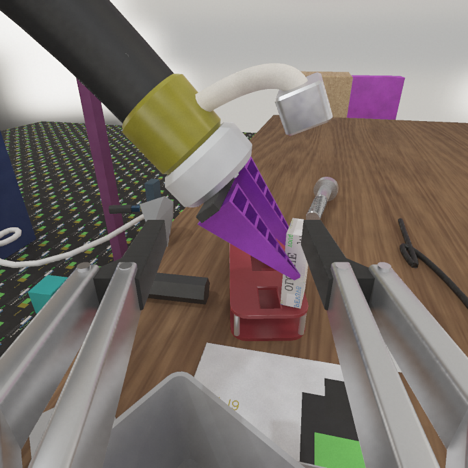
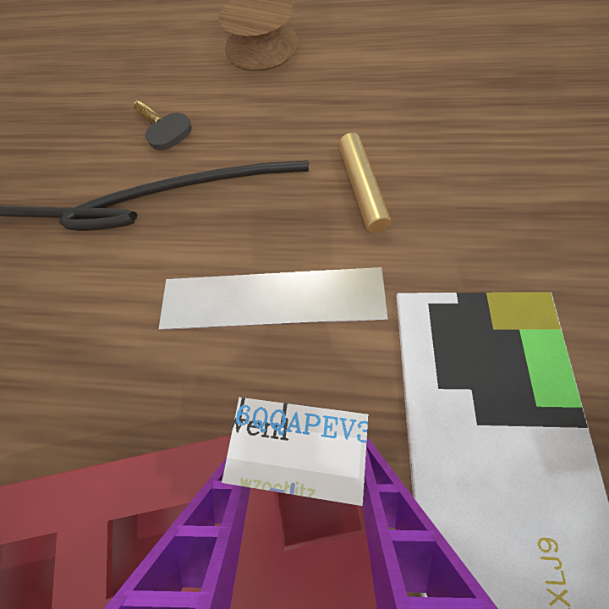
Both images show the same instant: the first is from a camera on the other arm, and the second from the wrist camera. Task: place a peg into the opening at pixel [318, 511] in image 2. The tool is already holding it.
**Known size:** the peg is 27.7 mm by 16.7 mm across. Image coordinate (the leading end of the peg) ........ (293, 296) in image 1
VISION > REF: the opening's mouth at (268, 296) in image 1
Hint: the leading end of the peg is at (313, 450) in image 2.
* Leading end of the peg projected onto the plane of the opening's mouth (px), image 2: (313, 450)
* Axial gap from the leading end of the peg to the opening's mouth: 2.8 mm
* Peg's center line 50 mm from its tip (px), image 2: (303, 448)
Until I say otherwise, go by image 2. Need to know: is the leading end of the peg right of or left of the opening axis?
Left
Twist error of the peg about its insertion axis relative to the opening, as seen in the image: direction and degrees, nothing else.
clockwise 19°
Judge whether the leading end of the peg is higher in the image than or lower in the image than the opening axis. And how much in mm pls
Higher, 20.6 mm
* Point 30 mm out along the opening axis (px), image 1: (270, 268)
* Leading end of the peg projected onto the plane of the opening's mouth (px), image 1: (292, 298)
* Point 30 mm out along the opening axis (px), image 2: (314, 527)
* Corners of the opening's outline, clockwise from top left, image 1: (257, 286), (276, 286), (281, 307), (260, 307)
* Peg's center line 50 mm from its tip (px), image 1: (298, 246)
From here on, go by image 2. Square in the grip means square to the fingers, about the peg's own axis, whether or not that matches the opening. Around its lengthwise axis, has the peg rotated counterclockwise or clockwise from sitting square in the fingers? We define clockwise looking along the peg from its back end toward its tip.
Clockwise
